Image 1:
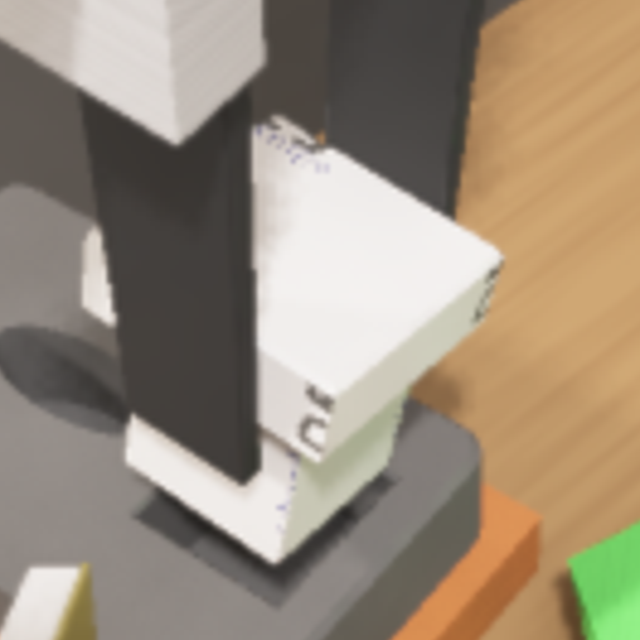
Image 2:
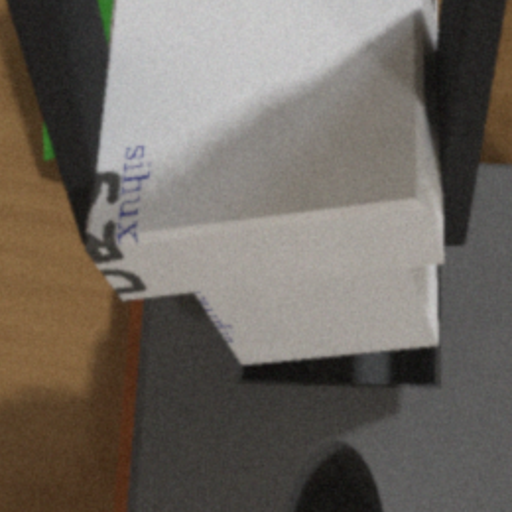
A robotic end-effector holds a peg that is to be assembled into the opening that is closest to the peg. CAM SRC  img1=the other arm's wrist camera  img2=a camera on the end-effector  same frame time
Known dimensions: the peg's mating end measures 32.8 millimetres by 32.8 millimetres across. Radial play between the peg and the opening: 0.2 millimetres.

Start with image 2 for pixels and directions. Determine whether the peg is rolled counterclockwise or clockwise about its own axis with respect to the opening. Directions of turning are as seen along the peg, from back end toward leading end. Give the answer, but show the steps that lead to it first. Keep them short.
Across its leading end, its midline runs from (246, 279) to (436, 257)
Matched to the opening, that would run from (246, 277) to (436, 260)
So it's rolled about 2° counterclockwise
Answer: counterclockwise

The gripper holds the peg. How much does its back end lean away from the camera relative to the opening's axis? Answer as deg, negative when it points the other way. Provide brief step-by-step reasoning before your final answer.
Leading end at (339, 268)
30 mm back along its center line: (292, 165)
If it were straight, that would be at (340, 185)
The difference has a component of 23.1 px farther from the camera
At about 6.05 px/mm, that's 23.1 / 6.05 = 3.8 mm
Its back end leans asin(3.8 / 30) = 7° that way, so its leading end points closer to the camera
Answer: 7

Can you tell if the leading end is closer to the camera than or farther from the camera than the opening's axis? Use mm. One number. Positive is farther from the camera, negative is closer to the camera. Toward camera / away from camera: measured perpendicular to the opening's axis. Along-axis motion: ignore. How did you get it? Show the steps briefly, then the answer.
Image 2: leading end at (339, 268), opening at (340, 291)
Image 1: leading end at (259, 462), opening at (264, 495)
Let g be the gap along the axis, d the offset away from image 2's camera, and s the offset to the right in image 2
s ≈ -0.2 mm
In image 2 it looks 3.7 mm out along the axis: 0.39 g + 0.92 d = 3.7
In image 1 it looks 5.9 mm out along the axis: 0.6 g - 0.59 d - 0.55 s = 5.9
Solving: g = 9.6 mm, d = 0.0 mm
Answer: 0.0

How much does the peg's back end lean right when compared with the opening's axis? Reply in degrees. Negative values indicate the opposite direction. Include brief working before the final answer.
Leading end at (339, 268)
30 mm back along its center line: (292, 165)
If it were straight, that would be at (340, 185)
The difference has a component of 48.1 px left
At about 6.76 px/mm, that's 48.1 / 6.76 = 7.1 mm
Its back end leans asin(7.1 / 30) = 14° that way, so its leading end points right
Answer: -14
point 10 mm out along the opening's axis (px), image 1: (258, 462)
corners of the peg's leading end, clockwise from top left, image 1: (125, 460), (243, 370), (387, 464), (276, 564)
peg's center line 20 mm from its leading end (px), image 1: (275, 380)
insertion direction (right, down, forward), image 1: [0.04, 0.50, 0.86]
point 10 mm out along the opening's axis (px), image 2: (340, 267)
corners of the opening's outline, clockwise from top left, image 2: (250, 203), (435, 207), (435, 383), (240, 378)
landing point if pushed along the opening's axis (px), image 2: (339, 291)
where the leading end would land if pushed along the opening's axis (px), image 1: (265, 495)

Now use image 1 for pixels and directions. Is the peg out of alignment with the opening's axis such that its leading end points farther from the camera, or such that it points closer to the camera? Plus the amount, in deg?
4° closer

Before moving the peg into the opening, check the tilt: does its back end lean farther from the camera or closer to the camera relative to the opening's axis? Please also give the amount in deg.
4° farther

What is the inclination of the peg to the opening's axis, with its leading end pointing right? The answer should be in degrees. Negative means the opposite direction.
-15
